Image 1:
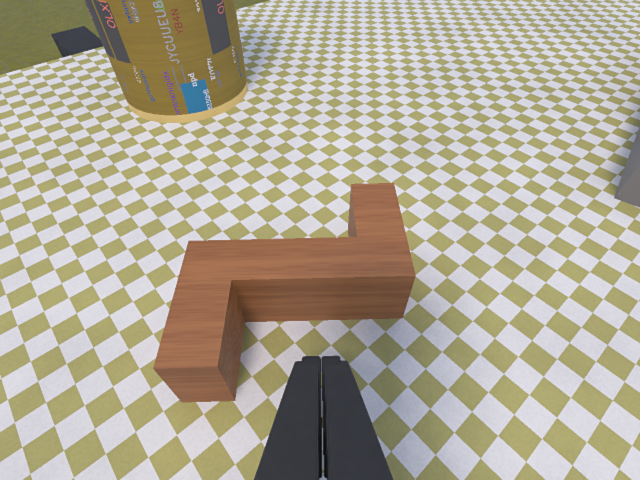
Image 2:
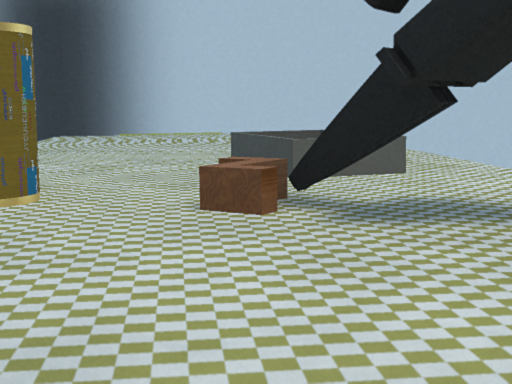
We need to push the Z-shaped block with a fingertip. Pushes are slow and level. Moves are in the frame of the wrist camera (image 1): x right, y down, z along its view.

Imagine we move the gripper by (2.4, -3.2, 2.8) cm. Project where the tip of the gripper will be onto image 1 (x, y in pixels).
(389, 254)

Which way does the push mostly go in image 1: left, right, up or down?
up

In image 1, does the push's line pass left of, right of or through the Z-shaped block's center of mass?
Right of it

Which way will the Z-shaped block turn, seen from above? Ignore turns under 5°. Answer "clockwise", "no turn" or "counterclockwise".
counterclockwise

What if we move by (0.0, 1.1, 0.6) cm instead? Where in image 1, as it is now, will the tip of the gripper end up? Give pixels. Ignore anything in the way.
(321, 402)

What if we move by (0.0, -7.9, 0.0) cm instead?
(321, 87)

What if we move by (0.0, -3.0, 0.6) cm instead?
(321, 264)
